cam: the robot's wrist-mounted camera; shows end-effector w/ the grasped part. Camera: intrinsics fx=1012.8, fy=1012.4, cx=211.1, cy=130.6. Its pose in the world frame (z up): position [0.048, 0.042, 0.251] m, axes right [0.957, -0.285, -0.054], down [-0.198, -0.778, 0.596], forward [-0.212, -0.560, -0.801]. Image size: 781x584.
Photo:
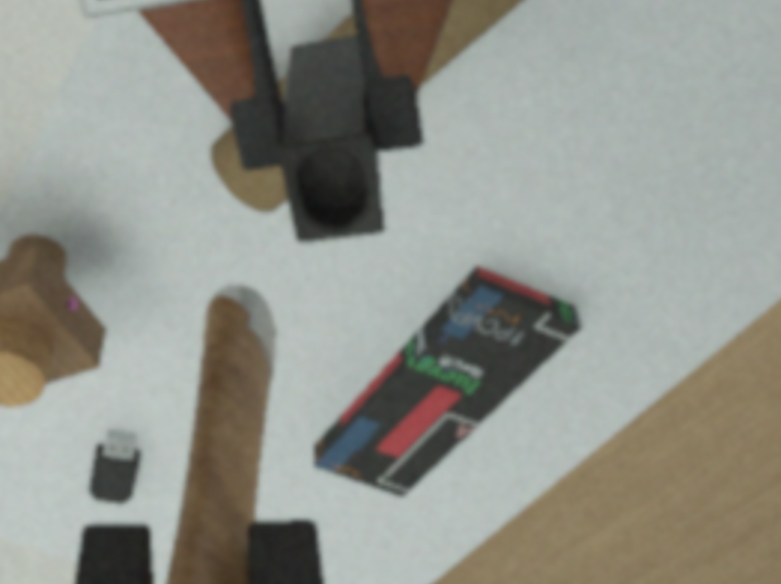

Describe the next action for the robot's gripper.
Twist the grasped part 8° clockwise, as seen from its rear end. Shift the grasped part 10.5 mm right and 16.0 mm towards the camera. Then push it straight in.
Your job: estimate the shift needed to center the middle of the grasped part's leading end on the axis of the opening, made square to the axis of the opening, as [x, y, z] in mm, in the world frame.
[14.9, 11.7, -2.5]
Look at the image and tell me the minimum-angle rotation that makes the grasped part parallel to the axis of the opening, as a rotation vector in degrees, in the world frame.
[0, -1, 0]
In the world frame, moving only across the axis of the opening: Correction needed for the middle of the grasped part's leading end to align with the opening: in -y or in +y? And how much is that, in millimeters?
11.7 mm +y
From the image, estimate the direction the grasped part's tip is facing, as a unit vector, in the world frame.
[-0.02, -0.21, -0.98]
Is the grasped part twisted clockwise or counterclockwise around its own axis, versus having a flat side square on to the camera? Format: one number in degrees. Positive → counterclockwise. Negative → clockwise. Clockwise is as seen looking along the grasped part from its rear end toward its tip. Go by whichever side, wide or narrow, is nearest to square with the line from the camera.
+25
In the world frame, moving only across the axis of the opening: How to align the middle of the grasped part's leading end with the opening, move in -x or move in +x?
+x
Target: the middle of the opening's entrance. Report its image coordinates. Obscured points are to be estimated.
(331, 191)
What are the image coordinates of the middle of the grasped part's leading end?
(242, 317)
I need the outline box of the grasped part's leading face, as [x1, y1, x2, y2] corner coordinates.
[209, 284, 275, 349]
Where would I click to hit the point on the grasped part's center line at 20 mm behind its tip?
(230, 418)
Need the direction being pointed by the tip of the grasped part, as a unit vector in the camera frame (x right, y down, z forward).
[0.10, -0.42, 0.90]
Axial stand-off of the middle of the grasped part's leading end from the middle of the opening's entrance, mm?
7.9 mm
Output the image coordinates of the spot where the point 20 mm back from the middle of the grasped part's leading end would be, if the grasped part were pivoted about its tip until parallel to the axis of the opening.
(227, 419)
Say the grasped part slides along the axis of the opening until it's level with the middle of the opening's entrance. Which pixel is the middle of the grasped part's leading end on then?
(247, 284)
